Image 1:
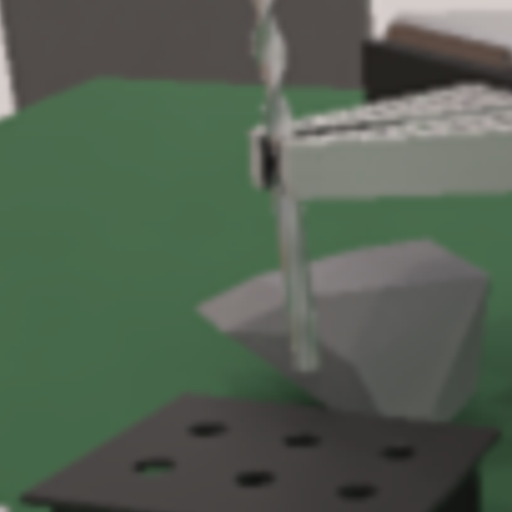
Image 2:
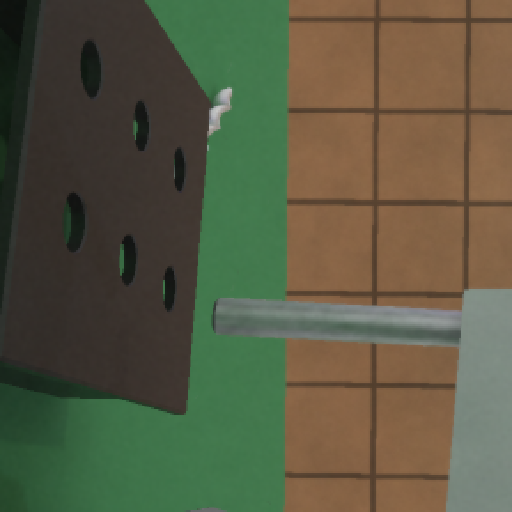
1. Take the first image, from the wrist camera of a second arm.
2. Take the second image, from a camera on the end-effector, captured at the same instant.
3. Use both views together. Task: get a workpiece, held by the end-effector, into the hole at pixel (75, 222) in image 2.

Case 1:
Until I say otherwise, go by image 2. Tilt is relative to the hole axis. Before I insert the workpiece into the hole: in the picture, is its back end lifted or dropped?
Dropped
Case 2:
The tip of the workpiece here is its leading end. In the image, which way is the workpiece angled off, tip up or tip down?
Tip up
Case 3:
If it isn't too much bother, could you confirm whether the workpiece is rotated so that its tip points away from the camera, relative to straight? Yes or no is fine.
No
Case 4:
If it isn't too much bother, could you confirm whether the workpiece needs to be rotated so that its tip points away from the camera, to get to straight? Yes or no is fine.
Yes
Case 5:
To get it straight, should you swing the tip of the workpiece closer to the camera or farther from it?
farther
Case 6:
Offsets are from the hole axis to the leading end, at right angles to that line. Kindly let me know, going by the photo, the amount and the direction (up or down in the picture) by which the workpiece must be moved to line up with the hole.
Up, 10.6 mm
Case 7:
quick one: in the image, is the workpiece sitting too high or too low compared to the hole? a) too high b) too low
b
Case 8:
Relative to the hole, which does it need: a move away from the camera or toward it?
toward
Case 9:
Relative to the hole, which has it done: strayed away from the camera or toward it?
away
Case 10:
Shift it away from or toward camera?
Toward
